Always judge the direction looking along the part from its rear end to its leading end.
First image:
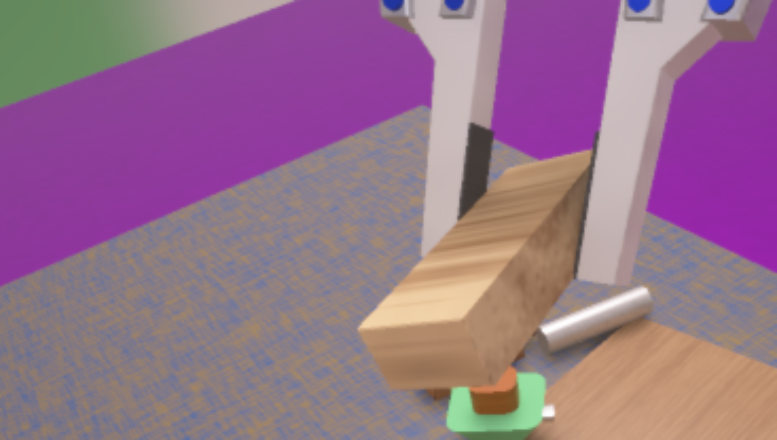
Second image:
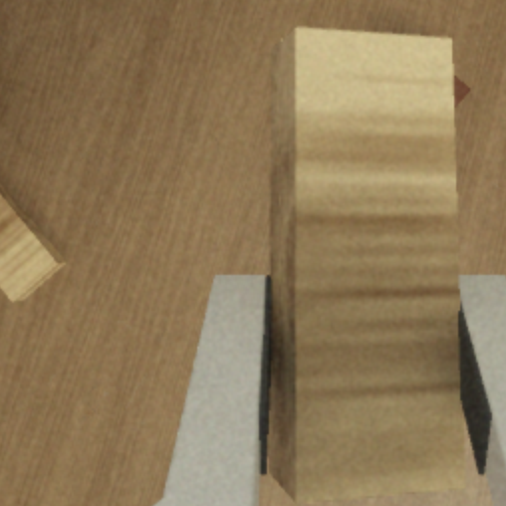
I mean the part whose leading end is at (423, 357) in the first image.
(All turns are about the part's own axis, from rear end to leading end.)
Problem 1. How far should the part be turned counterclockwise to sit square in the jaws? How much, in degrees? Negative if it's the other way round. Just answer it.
16

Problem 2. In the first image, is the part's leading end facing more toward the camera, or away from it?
Toward

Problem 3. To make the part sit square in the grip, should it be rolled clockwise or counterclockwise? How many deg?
Counterclockwise, 16°
